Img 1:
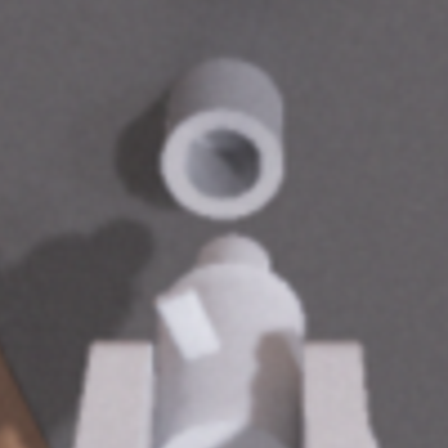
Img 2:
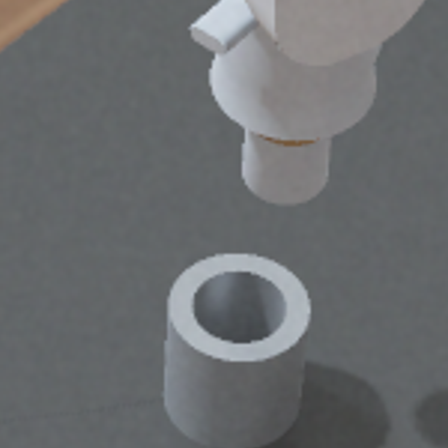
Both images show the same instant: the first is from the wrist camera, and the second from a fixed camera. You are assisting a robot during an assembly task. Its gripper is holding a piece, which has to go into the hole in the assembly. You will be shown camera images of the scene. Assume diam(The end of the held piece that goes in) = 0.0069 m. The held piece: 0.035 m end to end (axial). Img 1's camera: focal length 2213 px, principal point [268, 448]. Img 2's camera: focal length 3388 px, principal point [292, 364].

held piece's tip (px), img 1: [232, 266]
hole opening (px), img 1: [222, 164]
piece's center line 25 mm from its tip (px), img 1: [228, 413]
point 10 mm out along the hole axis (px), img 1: [220, 213]
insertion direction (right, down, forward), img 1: [0.00, -0.56, 0.83]
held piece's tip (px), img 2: [284, 174]
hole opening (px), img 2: [239, 306]
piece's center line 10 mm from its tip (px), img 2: [292, 87]
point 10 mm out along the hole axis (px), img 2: [246, 225]
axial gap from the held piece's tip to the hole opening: 13 mm
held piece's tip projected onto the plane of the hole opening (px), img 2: [274, 280]
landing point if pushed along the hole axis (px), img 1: [234, 201]
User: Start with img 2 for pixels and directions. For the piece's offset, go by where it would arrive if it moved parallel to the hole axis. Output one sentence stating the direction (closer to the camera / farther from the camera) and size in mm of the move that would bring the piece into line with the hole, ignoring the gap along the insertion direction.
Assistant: Move it 3 mm closer to the camera.
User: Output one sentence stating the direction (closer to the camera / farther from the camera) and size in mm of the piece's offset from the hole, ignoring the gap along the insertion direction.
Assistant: The piece is 3 mm farther from the camera.
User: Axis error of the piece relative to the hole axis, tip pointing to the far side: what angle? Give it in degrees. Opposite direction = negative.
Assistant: 0
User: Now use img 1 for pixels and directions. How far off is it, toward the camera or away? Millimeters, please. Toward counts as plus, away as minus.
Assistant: -4 mm
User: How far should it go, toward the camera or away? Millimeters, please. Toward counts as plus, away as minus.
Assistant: +4 mm
